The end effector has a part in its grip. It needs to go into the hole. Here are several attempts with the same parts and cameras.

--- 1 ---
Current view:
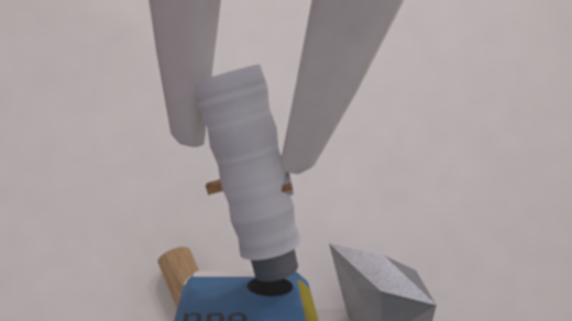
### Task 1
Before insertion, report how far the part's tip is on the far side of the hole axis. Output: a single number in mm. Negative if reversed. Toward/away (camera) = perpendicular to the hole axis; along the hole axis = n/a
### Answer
-0.4

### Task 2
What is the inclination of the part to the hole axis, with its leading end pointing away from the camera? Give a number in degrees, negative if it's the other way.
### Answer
-3
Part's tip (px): [276, 272]
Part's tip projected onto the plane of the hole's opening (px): [276, 286]
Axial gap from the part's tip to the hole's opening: 3.6 mm

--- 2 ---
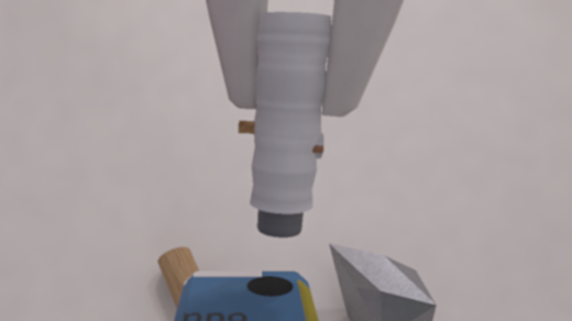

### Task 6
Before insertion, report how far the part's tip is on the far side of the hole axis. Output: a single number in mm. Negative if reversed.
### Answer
3.9
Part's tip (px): [279, 230]
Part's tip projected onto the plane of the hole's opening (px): [277, 278]
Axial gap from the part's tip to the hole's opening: 11.7 mm

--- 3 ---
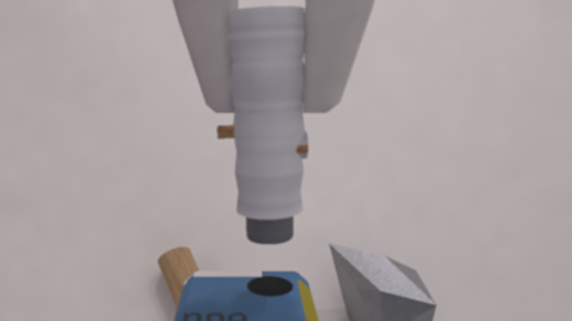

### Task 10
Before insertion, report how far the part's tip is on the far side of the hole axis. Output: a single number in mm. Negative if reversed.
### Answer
-1.4

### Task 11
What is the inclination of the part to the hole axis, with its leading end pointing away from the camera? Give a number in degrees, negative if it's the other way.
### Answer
-1
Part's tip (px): [269, 236]
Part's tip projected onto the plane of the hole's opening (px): [268, 288]
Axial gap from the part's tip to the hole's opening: 12.1 mm

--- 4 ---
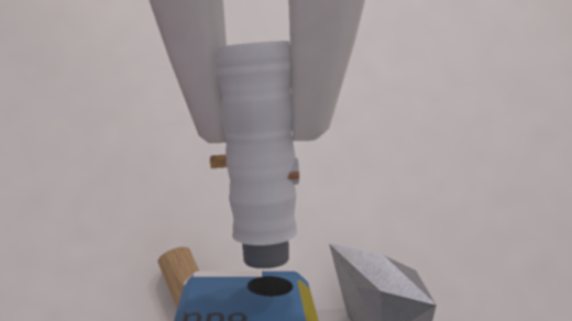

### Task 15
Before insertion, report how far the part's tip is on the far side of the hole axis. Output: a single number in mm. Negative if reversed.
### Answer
-2.2

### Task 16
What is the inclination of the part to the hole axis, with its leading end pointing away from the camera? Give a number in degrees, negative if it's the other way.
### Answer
-1
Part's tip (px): [266, 260]
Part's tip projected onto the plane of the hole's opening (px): [265, 290]
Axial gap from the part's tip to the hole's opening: 7.0 mm

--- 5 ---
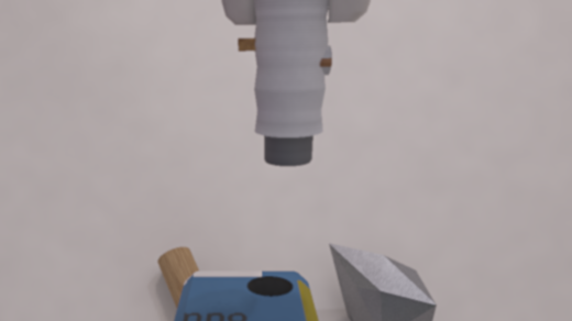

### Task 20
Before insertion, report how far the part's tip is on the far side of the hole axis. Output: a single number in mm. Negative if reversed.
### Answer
4.3

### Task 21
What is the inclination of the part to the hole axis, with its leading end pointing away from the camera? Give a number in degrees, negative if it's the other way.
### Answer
2
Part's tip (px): [287, 160]
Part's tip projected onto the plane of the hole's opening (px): [283, 278]
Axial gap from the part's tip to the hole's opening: 26.5 mm

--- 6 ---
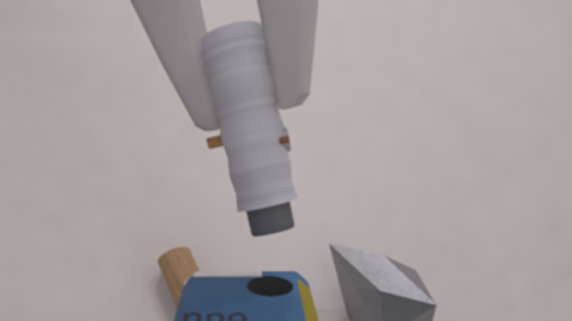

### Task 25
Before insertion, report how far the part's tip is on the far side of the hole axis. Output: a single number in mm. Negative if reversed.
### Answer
4.6

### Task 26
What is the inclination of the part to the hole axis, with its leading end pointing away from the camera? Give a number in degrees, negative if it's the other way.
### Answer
-13
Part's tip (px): [273, 231]
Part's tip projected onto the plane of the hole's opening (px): [271, 277]
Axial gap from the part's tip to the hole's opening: 11.2 mm

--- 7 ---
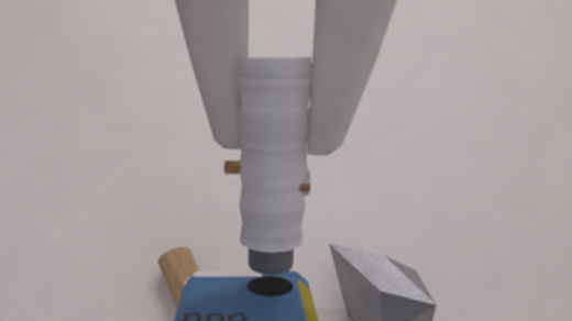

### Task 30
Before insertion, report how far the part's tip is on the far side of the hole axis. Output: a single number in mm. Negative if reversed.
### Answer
0.0

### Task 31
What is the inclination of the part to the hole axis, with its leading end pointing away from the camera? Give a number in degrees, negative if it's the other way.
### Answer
0
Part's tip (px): [270, 265]
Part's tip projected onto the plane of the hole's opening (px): [270, 285]
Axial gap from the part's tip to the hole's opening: 4.9 mm

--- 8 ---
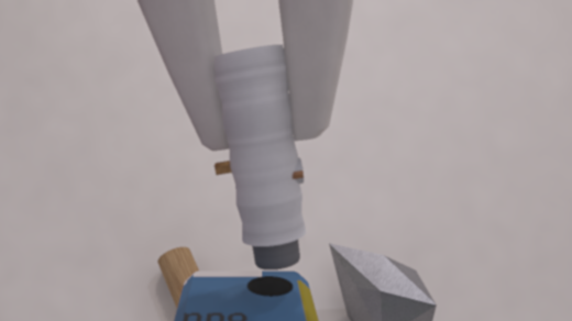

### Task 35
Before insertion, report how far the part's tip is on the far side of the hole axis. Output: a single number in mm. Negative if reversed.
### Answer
-1.4

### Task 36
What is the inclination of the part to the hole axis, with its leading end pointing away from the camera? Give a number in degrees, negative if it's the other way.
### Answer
-3
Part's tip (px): [277, 261]
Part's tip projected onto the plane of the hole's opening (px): [276, 288]
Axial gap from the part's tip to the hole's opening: 6.5 mm
